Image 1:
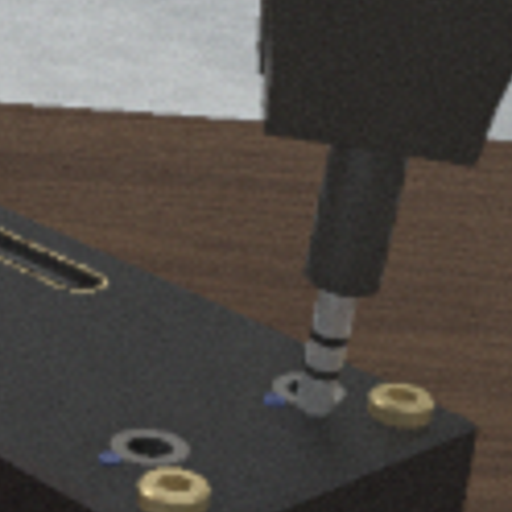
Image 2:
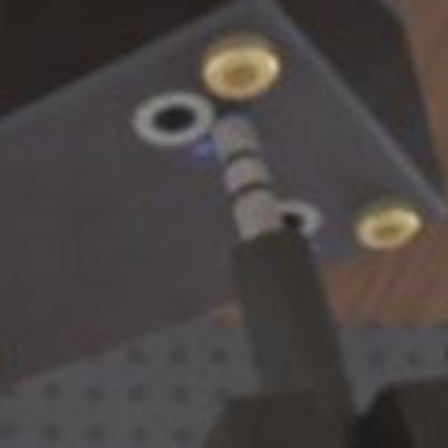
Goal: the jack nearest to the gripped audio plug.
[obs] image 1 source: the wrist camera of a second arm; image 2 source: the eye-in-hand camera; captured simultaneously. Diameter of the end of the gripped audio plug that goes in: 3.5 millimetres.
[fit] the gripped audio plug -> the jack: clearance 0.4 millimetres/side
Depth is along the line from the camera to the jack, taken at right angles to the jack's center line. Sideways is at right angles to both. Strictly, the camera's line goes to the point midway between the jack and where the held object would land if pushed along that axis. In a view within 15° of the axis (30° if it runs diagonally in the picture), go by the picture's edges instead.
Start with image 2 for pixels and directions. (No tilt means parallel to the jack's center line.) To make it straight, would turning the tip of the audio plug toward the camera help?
Yes
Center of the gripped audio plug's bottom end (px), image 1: (312, 409)
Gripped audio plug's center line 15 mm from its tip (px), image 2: (272, 264)
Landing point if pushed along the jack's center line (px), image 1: (312, 412)
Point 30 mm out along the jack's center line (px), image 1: (344, 86)
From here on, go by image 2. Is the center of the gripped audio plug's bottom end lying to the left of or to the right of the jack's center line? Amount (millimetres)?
4.8 mm right
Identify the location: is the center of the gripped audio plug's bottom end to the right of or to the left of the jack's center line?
Right
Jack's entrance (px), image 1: (308, 389)
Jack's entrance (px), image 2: (174, 119)
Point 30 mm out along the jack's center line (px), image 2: (204, 435)
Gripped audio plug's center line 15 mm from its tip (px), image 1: (344, 268)
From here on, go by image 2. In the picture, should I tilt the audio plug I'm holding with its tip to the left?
No
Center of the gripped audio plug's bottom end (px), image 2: (229, 125)
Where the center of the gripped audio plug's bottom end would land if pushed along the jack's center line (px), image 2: (229, 122)
